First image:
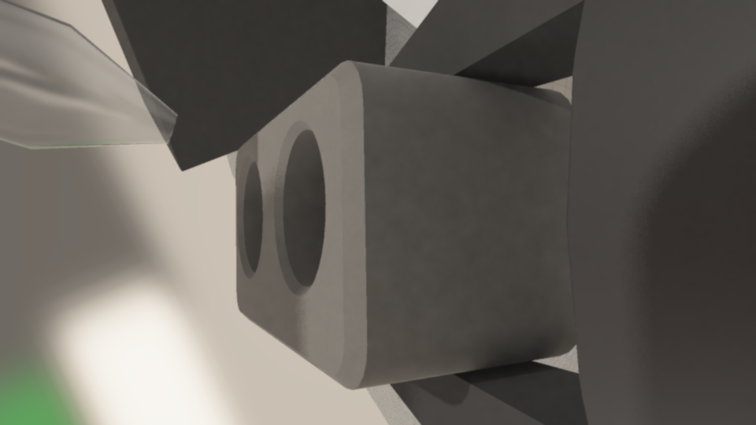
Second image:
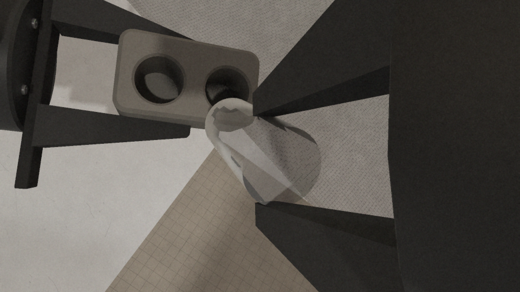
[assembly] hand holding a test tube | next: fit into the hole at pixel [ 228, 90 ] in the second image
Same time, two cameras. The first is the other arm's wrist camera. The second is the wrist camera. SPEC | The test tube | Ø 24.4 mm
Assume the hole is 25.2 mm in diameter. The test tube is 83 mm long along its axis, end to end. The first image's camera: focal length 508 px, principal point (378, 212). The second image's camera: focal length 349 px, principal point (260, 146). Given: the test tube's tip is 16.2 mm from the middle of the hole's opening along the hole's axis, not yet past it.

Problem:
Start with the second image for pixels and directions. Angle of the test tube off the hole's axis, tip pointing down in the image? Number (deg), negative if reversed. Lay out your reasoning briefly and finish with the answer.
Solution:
Tip at (221, 116)
50 mm back along its center line: (250, 140)
If it were straight, that would be at (250, 99)
The difference has a component of 40.1 px down in the image
At about 2.69 px/mm, that's 40.1 / 2.69 = 14.9 mm
Its tail end leans asin(14.9 / 50) = 17° that way, so its tip points up in the image
So: -17
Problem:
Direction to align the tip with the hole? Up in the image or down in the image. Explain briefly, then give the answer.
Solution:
Tip at (221, 116), hole at (228, 90)
Gap along the axis ≈ 16.2 mm
Pushed straight in, it lands at (215, 119)
Its miss has a component of 30.6 px down in the image
Scale that way ≈ 1.8 px/mm
Offset = 30.6 / 1.8 = 17.0 mm
So: up
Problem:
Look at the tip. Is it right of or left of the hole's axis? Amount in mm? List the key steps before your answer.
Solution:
Tip at (221, 116), hole at (228, 90)
Gap along the axis ≈ 16.2 mm
Pushed straight in, it lands at (215, 119)
Its miss has a component of 12.6 px left
Scale that way ≈ 1.79 px/mm
Offset = 12.6 / 1.79 = 7.0 mm
So: left, 7.0 mm
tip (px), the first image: (172, 129)
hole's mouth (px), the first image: (248, 216)
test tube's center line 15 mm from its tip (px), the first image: (92, 101)
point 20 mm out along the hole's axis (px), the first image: (151, 216)
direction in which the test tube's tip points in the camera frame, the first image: [0.88, 0.30, 0.37]
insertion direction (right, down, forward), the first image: [0.90, 0.00, 0.44]
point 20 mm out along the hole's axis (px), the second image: (237, 82)
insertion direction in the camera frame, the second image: [-0.31, 0.04, 0.95]
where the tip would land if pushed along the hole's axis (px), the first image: (253, 134)
